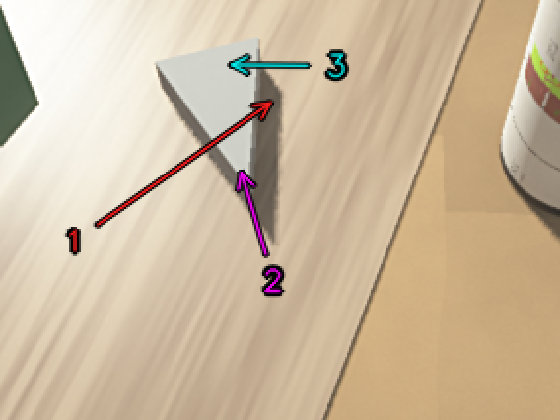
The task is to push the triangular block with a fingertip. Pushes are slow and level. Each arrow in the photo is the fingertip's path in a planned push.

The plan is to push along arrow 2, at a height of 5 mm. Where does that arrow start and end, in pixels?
From (265, 254) to (241, 172)

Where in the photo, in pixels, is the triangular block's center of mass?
(222, 105)

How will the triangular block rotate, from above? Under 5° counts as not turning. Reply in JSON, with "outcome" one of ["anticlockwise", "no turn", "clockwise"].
{"outcome": "no turn"}
